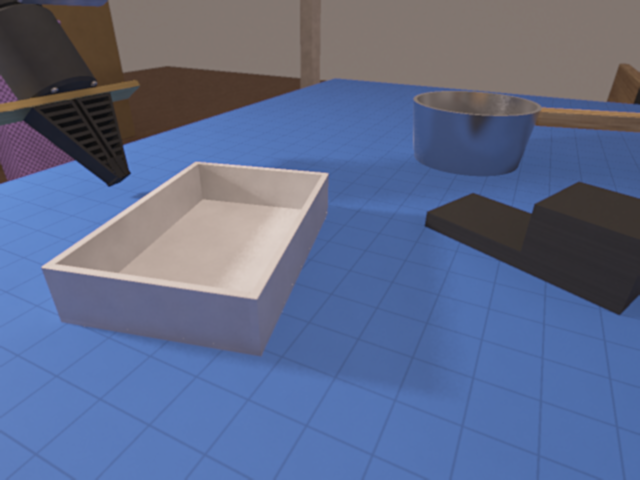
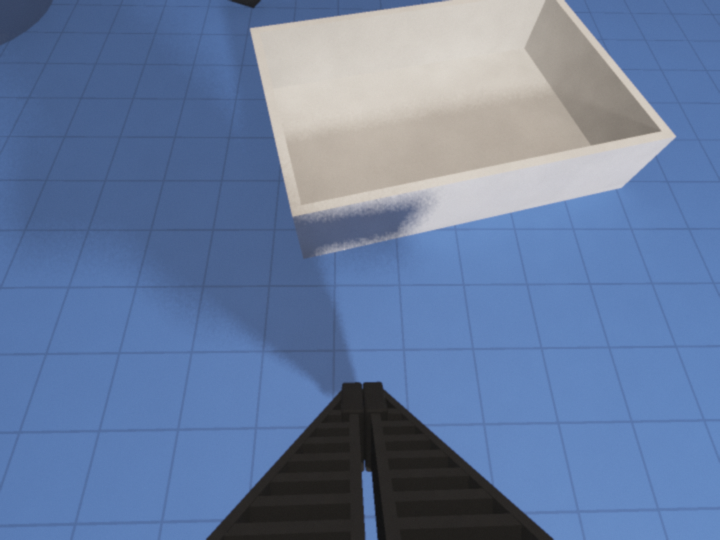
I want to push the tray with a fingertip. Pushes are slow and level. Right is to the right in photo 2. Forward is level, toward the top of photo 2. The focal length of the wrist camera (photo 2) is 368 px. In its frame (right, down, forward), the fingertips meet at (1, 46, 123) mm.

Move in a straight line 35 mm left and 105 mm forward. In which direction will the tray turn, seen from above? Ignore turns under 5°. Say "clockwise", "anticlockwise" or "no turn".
clockwise

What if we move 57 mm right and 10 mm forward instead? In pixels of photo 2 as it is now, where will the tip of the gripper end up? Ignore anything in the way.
(527, 377)

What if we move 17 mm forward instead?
(362, 358)

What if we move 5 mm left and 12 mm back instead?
(347, 448)

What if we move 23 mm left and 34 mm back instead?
(284, 533)
